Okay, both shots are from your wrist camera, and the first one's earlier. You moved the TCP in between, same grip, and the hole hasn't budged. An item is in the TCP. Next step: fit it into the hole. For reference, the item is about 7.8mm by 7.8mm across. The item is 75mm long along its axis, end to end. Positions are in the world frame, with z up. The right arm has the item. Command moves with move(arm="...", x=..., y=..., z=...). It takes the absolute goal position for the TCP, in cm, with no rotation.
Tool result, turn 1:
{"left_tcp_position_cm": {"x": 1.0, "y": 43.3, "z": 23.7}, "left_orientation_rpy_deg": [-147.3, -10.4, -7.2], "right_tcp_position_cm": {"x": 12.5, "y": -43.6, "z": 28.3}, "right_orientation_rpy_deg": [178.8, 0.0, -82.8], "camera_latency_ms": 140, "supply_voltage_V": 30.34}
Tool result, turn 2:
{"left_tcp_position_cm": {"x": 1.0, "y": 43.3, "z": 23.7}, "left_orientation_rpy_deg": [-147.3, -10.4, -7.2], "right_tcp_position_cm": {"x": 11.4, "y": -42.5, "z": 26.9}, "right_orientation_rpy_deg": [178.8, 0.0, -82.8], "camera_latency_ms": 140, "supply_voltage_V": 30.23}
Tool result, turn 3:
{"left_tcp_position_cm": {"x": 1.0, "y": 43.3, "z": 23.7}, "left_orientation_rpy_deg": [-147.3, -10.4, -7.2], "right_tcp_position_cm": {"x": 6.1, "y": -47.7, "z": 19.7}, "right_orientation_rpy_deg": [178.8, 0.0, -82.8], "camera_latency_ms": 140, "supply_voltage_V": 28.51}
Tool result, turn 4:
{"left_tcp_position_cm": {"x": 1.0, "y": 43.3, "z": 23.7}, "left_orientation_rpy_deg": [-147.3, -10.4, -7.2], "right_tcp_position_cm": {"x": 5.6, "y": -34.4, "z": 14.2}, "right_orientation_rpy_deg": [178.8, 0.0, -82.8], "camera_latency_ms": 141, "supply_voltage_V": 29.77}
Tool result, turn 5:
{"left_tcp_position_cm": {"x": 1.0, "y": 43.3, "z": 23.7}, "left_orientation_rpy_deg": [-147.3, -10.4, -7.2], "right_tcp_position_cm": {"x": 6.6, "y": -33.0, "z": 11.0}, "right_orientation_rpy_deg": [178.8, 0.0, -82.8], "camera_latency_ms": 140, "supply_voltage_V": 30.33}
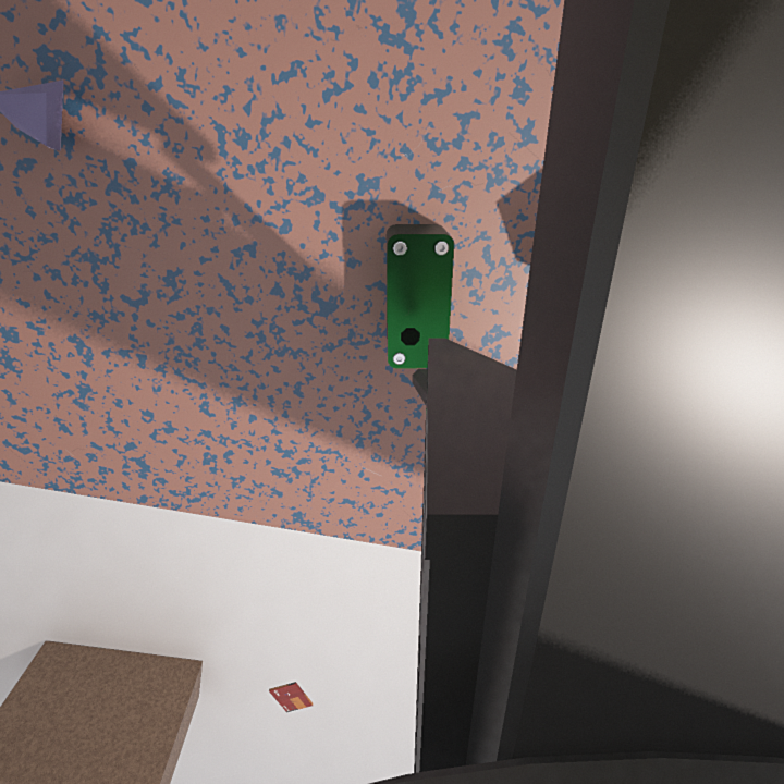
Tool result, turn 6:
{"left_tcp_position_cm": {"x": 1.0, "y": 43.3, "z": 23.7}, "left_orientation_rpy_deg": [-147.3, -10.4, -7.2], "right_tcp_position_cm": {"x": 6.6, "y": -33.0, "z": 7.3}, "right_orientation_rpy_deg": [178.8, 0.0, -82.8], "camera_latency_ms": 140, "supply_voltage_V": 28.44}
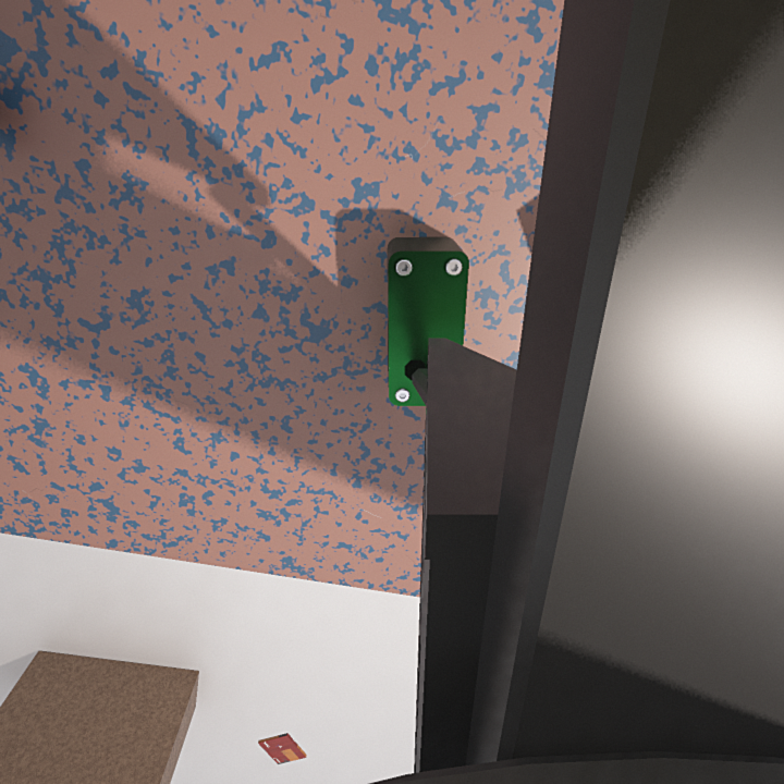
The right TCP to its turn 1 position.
move(arm="right", x=12.5, y=-43.6, z=28.3)
